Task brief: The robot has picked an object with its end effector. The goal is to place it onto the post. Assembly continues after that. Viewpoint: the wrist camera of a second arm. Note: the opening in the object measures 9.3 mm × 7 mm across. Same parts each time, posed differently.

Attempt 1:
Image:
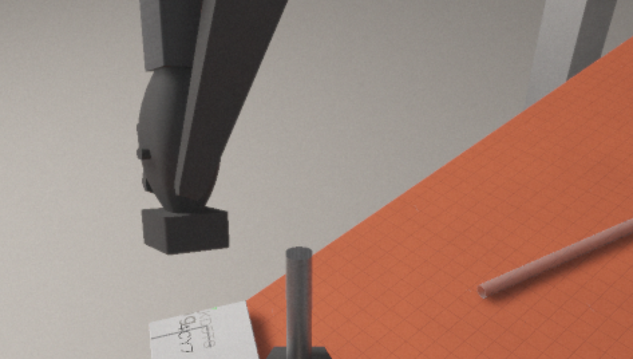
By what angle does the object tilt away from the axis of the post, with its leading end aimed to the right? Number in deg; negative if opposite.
-0.1
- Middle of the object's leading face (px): [186, 245]
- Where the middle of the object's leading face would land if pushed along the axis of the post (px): [186, 253]

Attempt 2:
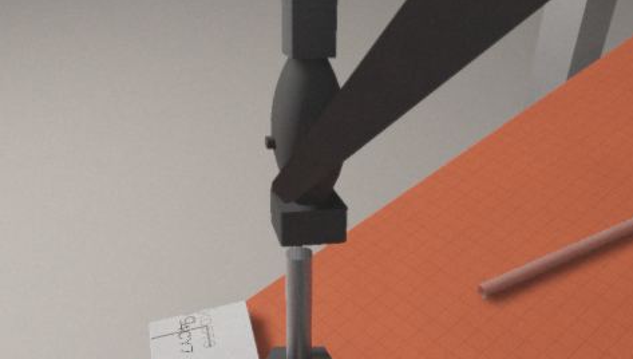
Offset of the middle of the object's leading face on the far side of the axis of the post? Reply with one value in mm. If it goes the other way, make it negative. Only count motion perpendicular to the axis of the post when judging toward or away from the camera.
2.0
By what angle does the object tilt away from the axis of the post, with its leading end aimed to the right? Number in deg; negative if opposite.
0.0
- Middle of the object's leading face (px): [307, 231]
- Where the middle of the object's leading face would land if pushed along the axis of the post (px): [307, 250]

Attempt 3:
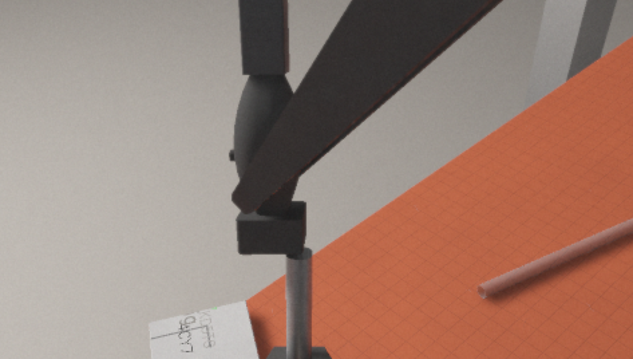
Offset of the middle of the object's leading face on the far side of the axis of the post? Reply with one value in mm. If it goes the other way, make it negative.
4.8
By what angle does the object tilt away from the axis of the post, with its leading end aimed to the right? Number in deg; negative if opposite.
1.2
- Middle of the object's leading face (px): [273, 243]
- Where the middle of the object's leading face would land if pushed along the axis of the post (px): [273, 246]

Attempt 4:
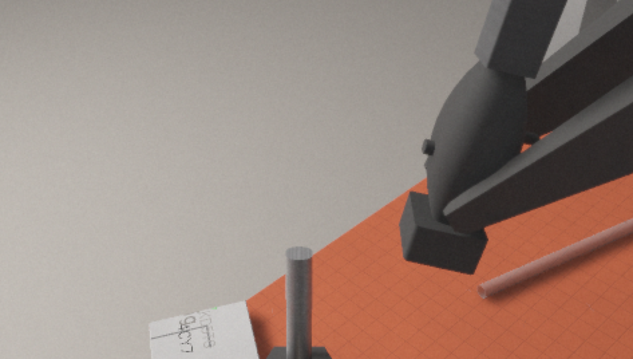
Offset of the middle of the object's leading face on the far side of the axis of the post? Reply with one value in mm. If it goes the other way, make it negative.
-6.9
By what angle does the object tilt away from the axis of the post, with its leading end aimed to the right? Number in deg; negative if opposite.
-12.4
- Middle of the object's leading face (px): [434, 248]
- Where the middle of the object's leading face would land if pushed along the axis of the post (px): [432, 270]

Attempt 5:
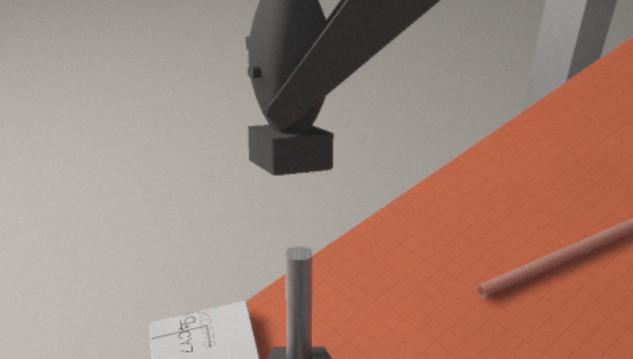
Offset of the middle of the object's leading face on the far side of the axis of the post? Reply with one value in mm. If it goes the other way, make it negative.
10.7
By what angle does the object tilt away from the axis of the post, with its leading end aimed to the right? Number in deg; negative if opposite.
0.0
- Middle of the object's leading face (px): [289, 165]
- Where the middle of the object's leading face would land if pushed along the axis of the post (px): [290, 237]

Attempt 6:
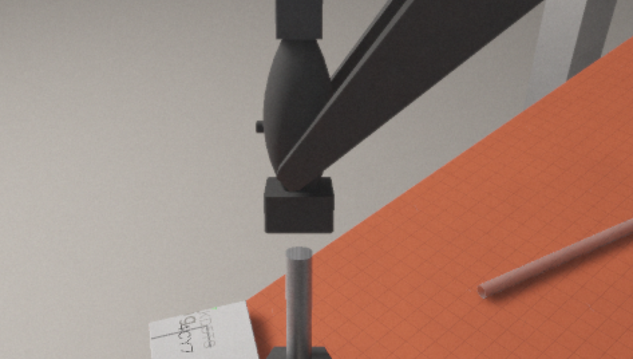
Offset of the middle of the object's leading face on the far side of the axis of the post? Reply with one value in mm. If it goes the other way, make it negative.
0.0
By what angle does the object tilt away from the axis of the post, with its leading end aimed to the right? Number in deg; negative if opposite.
0.0
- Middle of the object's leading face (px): [299, 221]
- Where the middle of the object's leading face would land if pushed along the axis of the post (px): [299, 253]

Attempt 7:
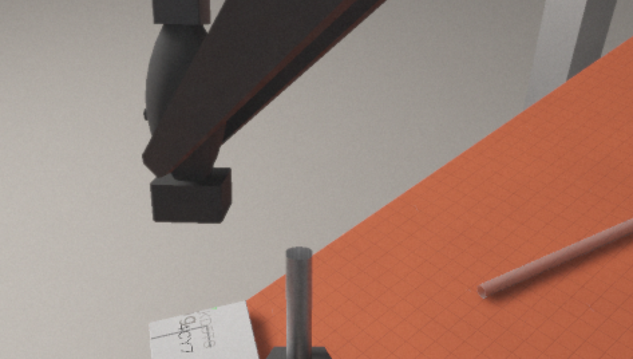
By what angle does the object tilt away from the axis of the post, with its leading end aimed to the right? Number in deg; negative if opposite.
-1.0
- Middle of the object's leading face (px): [194, 211]
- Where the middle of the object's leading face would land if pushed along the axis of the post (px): [198, 254]
